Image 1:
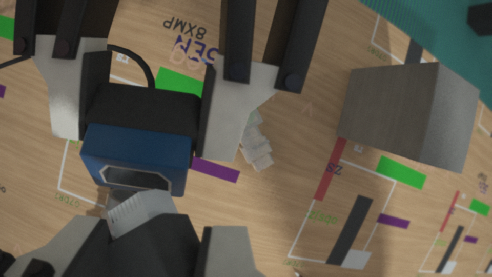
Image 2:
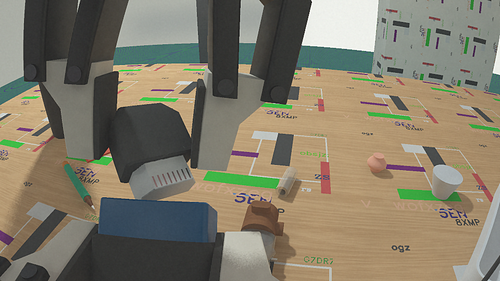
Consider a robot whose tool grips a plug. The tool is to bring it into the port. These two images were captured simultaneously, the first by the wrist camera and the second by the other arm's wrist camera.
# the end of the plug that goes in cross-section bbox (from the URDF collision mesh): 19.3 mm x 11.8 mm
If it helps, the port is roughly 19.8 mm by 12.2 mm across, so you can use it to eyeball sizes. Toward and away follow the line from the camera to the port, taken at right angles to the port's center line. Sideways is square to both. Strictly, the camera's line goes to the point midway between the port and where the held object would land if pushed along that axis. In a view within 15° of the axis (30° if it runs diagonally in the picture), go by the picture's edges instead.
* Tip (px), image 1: [135, 203]
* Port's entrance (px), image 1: [134, 178]
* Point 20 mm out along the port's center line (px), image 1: [124, 247]
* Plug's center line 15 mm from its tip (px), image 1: [152, 249]
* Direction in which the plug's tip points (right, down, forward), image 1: [-0.45, -0.81, 0.37]
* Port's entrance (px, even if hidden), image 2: [162, 205]
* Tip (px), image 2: [169, 191]
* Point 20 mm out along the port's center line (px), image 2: [167, 139]
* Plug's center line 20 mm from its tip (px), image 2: [147, 138]
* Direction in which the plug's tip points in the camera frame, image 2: [0.47, 0.83, -0.31]
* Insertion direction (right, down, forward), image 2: [0.00, 0.94, -0.34]
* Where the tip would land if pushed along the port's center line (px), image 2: [168, 208]
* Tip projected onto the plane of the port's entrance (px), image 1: [137, 187]
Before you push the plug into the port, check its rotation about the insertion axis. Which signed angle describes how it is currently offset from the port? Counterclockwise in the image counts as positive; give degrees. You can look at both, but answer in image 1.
+35°
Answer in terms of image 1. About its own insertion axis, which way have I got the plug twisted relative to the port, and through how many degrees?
Counterclockwise, through 35 degrees.
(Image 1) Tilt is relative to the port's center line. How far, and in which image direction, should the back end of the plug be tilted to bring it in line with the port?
28° to the left
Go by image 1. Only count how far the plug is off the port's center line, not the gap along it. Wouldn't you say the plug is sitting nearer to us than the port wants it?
No
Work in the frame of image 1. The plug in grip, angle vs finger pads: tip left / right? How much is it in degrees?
27° left
